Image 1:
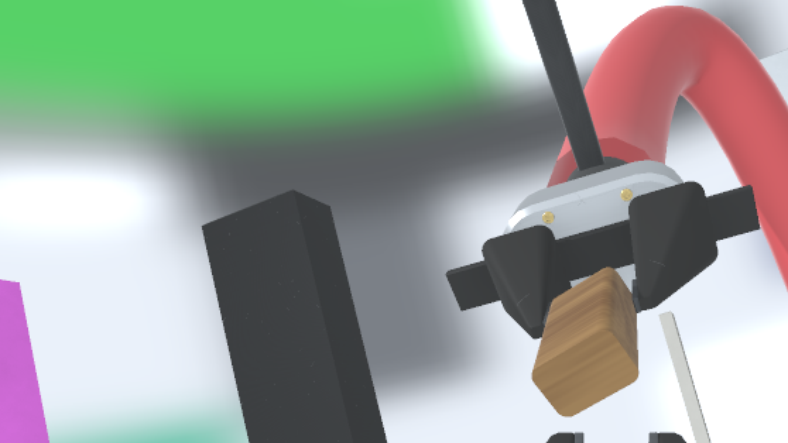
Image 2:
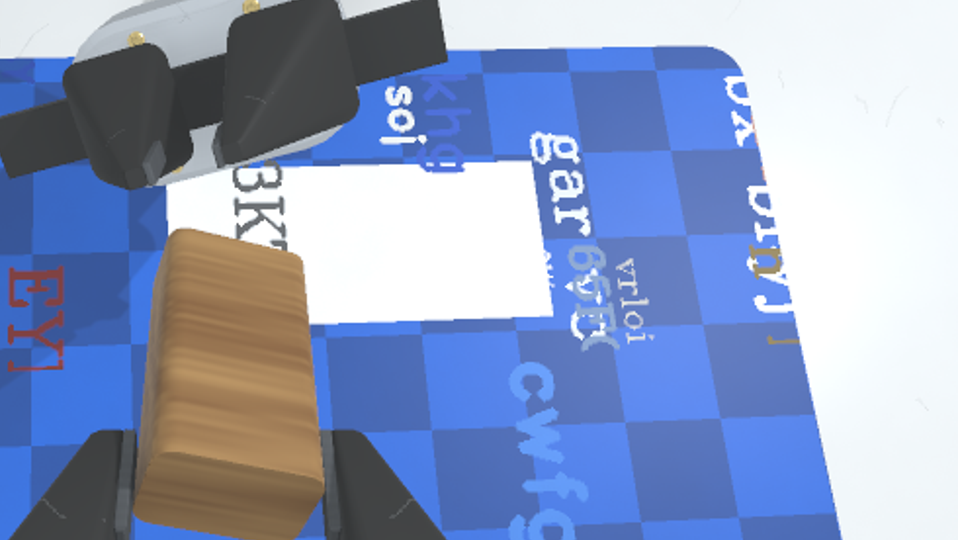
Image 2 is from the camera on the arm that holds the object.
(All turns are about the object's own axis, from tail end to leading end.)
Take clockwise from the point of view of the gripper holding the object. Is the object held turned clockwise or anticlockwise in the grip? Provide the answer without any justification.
clockwise

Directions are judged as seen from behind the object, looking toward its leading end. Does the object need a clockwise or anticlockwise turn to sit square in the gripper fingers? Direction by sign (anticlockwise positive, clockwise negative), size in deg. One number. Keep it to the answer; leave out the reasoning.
17

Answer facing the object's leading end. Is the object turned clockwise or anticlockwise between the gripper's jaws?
anticlockwise
